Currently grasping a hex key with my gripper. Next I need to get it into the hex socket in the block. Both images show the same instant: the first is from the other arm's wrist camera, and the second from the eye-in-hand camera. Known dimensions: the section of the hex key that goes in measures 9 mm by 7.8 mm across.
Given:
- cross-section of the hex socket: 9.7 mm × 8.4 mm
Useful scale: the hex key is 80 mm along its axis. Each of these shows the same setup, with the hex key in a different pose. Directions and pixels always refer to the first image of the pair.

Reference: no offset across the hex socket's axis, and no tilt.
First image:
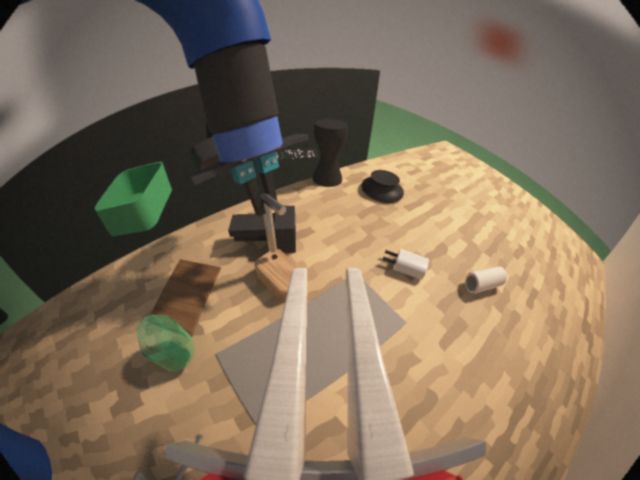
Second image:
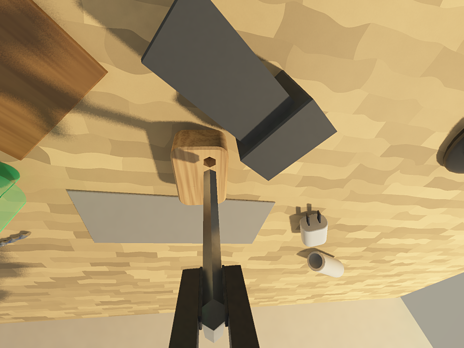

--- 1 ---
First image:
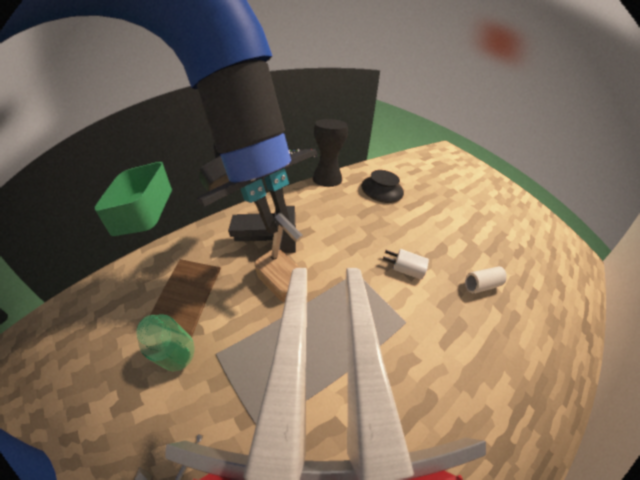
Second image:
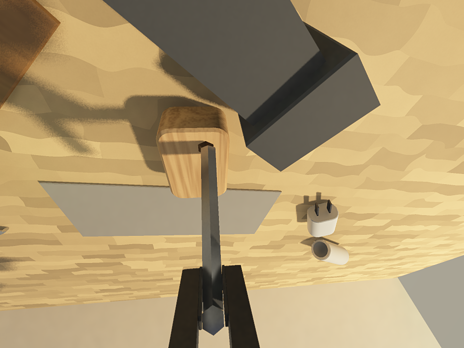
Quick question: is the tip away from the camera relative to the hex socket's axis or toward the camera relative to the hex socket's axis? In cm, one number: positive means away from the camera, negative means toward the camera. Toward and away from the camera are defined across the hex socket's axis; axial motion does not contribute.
+0.08
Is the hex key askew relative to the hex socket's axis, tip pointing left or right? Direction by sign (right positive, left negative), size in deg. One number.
-8
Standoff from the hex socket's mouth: 0.13 cm

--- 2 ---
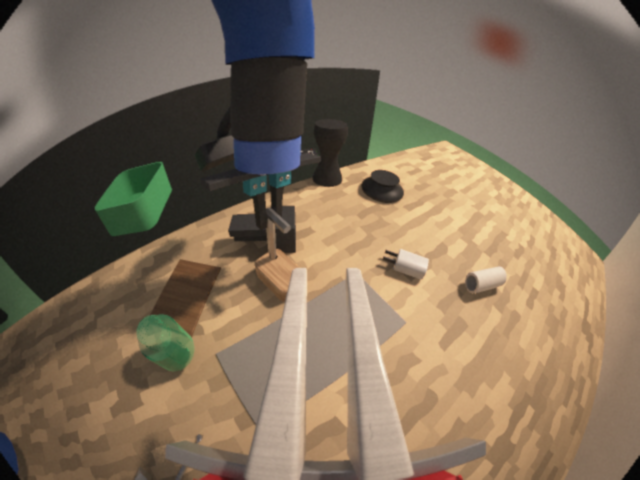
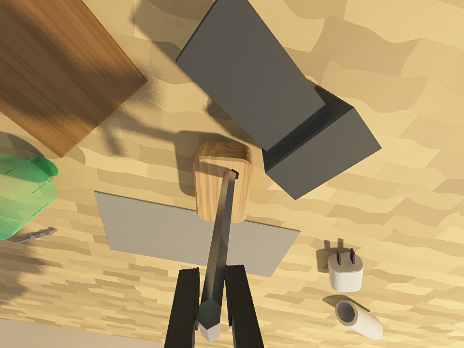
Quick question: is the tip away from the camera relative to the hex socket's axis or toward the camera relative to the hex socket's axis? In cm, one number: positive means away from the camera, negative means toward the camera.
-0.04
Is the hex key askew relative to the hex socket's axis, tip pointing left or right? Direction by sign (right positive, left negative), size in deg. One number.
-3
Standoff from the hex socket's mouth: 0.06 cm

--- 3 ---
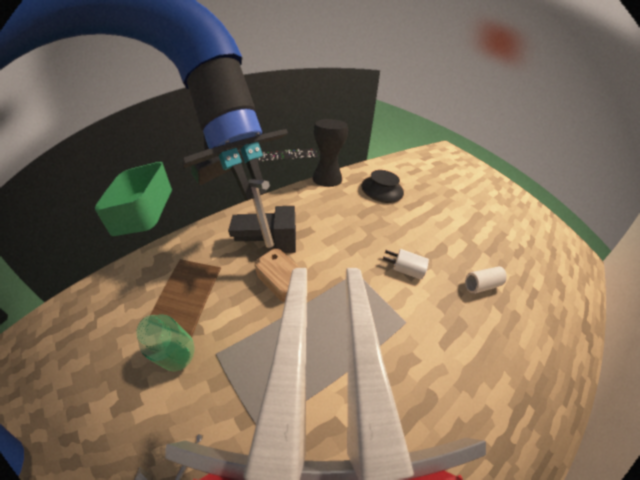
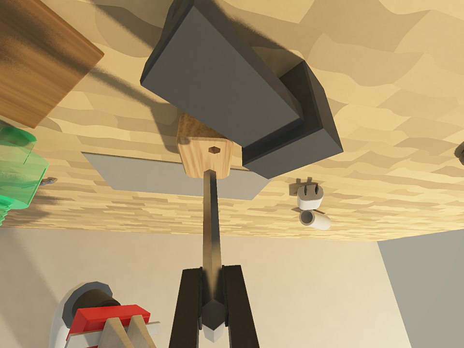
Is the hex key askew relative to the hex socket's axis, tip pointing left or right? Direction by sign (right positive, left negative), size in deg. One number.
+6
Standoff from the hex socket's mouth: 1.94 cm

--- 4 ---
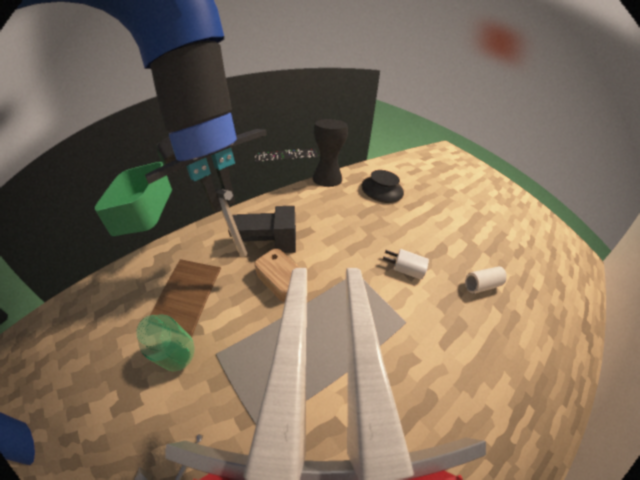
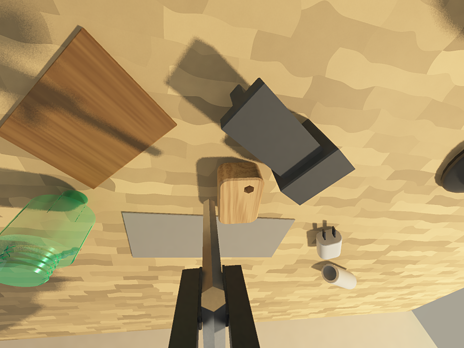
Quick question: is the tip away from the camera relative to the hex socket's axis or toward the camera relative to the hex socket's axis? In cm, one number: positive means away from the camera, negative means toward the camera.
-0.66
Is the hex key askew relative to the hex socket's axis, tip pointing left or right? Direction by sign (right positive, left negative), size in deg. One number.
+8
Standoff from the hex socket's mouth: 2.22 cm

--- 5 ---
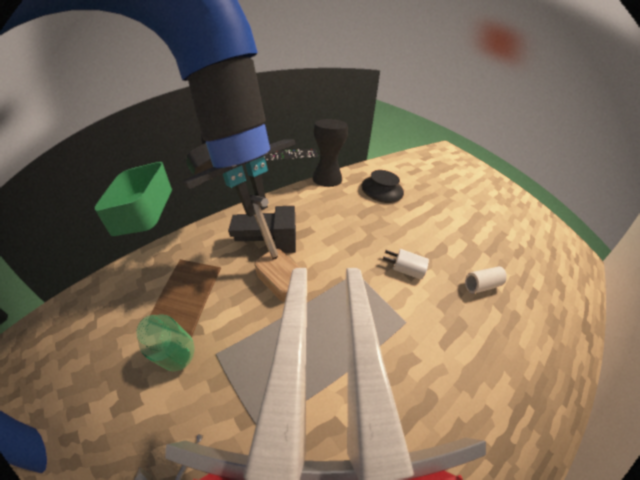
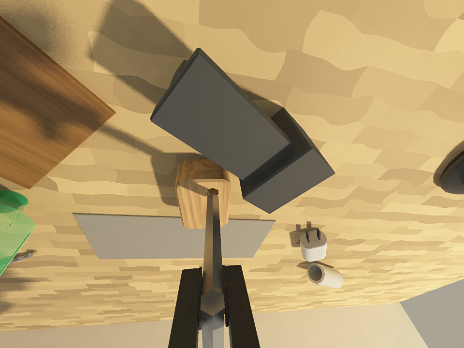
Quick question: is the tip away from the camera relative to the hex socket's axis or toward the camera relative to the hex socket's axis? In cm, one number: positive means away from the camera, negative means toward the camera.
-0.16
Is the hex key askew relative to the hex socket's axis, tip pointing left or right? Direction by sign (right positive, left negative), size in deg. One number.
+11
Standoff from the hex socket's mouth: 0.40 cm
